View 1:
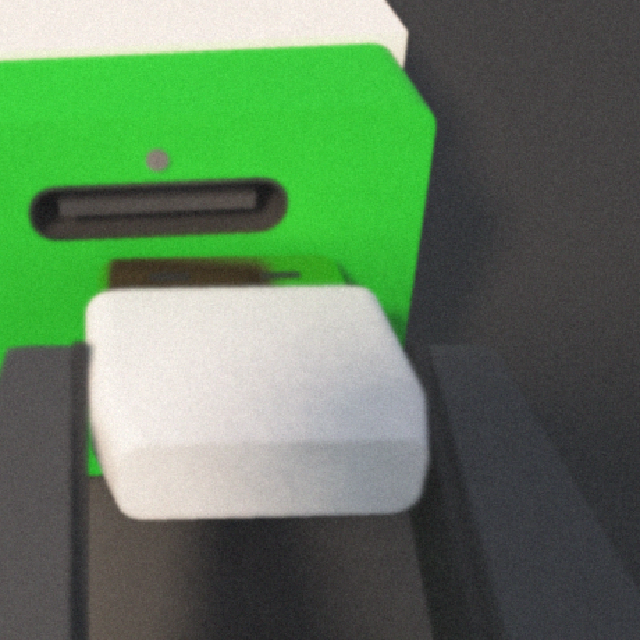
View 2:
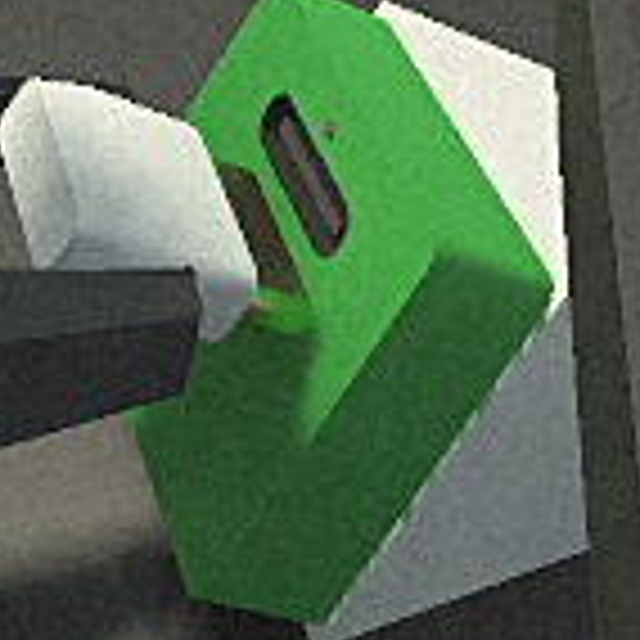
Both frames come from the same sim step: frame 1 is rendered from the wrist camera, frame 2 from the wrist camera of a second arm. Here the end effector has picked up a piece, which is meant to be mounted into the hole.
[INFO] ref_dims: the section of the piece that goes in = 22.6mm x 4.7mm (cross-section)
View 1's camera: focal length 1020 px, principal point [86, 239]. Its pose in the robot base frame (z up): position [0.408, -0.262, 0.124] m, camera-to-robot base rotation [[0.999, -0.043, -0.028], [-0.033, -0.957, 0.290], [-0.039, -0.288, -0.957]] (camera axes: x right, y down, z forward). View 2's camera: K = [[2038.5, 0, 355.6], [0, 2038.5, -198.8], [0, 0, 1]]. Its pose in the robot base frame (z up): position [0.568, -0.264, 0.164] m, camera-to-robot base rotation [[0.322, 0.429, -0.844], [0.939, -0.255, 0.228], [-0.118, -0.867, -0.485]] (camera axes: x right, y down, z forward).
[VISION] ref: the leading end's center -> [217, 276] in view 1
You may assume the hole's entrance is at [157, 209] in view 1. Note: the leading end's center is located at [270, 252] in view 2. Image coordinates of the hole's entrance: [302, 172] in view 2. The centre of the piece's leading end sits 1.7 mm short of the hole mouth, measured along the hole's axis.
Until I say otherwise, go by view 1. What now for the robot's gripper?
Tilt the piece's back end 2° left, pivoting on its leading end. Twist it 3° counterclockwise, as seen from its back end. Move the piece 4.5 mm left and 7.2 mm to the near side. Then push it straight in.

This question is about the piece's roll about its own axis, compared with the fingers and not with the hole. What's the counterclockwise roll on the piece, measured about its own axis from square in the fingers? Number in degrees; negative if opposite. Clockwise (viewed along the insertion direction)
0
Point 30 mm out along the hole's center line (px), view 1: [184, 439]
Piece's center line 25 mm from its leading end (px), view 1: [266, 461]
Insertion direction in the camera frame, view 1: [0.00, -0.54, 0.84]
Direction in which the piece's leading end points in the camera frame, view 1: [-0.03, -0.51, 0.86]
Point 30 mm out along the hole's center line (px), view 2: [39, 79]
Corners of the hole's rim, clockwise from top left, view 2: [281, 89], [352, 221], [324, 262], [257, 127]
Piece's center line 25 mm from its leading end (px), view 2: [53, 178]
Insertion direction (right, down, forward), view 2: [0.79, 0.37, 0.49]
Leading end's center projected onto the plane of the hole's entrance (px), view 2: [284, 257]
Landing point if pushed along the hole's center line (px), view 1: [215, 266]
